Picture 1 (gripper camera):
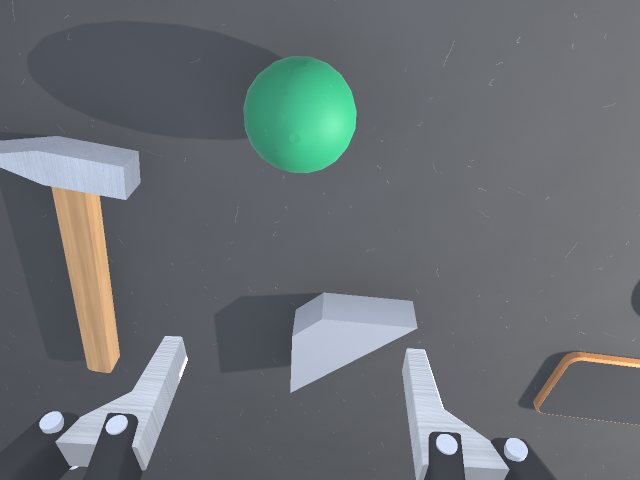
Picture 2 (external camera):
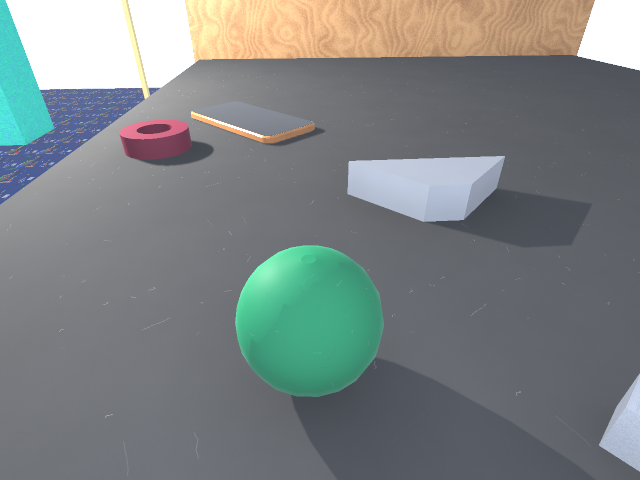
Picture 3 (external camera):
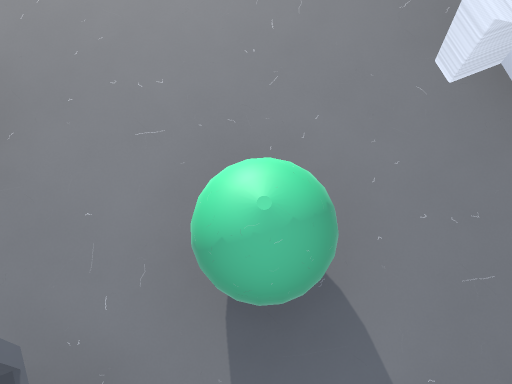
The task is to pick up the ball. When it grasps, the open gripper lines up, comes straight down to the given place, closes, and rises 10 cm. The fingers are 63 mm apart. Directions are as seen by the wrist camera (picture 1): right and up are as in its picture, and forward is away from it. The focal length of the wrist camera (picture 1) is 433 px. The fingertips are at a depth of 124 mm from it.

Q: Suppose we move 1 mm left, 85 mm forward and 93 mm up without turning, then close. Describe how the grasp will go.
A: It's held firmly, and lifts cleanly.

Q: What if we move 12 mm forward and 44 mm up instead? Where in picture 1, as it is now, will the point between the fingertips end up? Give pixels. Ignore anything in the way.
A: (296, 203)

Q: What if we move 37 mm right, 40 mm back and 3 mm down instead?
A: (474, 426)

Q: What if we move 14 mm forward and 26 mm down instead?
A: (296, 426)

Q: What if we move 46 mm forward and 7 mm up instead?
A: (300, 306)

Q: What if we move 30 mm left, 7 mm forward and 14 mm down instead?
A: (196, 396)

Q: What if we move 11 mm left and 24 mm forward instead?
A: (265, 335)

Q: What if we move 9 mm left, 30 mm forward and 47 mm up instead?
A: (274, 199)
